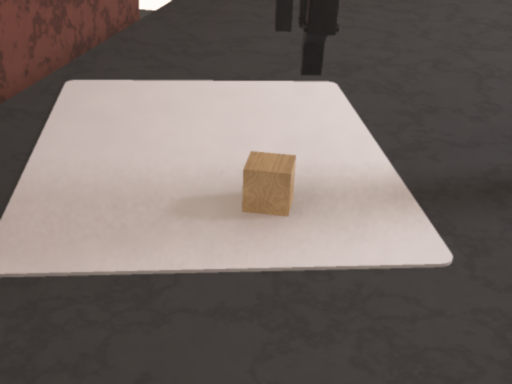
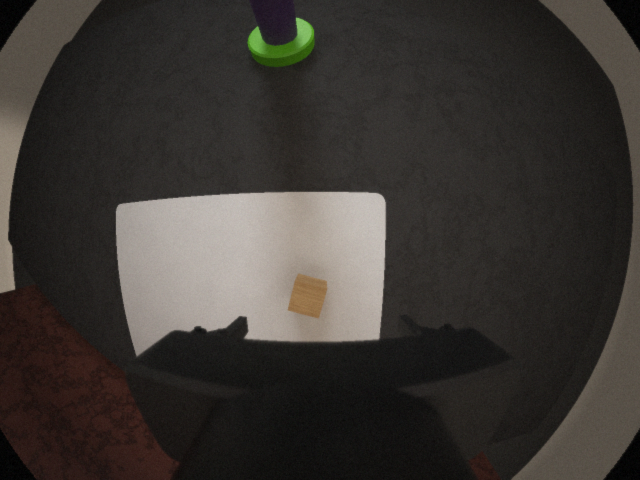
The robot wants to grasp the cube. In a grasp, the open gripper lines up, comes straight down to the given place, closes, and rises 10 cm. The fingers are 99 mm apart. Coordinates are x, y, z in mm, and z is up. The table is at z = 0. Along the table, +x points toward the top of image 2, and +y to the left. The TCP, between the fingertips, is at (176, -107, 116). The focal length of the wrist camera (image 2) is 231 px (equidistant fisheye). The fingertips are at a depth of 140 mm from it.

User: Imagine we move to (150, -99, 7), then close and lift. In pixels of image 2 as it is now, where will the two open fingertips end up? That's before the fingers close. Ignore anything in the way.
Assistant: (272, 305) and (359, 305)

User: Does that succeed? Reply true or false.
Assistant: true

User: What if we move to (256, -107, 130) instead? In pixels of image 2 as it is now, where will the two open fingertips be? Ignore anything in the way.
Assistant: (234, 197) and (411, 196)

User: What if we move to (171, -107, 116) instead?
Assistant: (248, 331) and (397, 330)

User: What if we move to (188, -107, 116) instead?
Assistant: (246, 307) and (399, 306)

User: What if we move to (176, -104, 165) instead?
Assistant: (214, 363) and (422, 362)

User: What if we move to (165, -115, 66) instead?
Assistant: (275, 313) and (388, 311)

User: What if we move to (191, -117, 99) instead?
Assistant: (266, 295) and (404, 293)

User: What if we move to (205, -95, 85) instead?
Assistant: (243, 272) and (373, 272)
